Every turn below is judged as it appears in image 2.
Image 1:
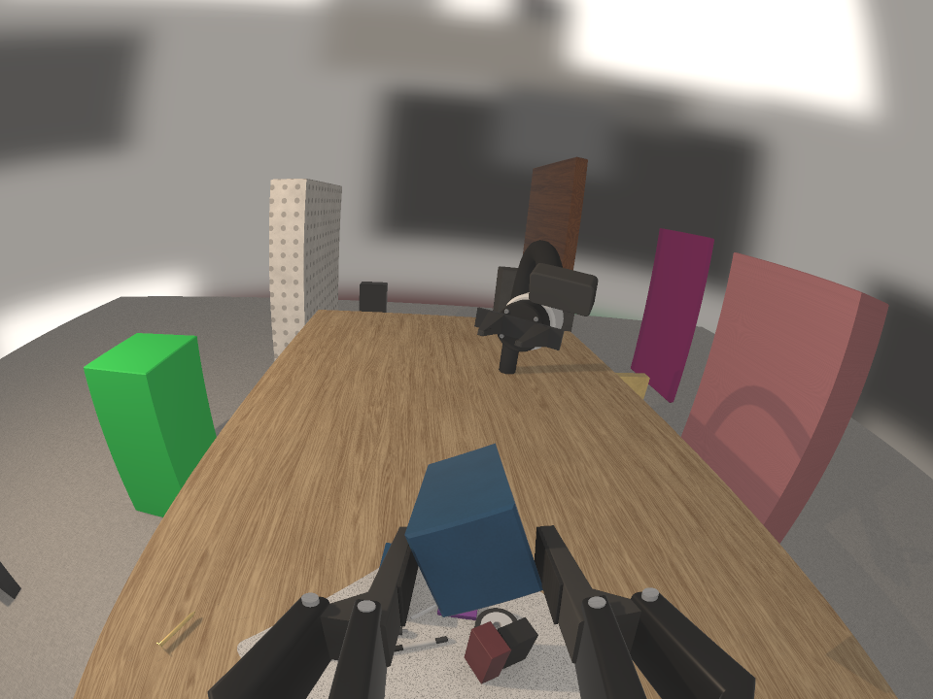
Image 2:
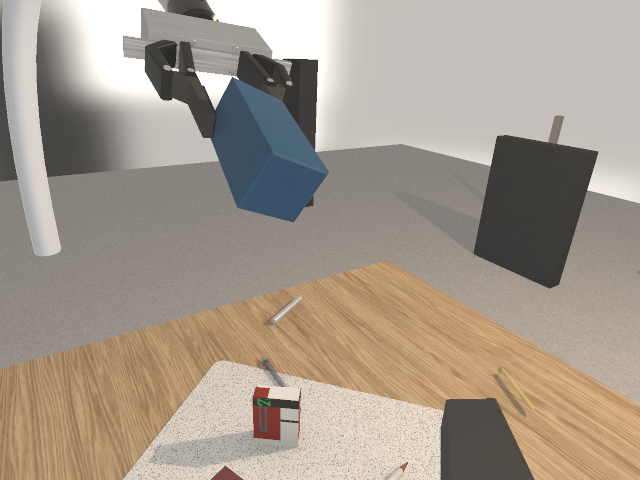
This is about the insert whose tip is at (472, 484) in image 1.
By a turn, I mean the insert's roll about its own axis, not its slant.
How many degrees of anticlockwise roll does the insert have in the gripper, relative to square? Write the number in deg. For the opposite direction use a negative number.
-18
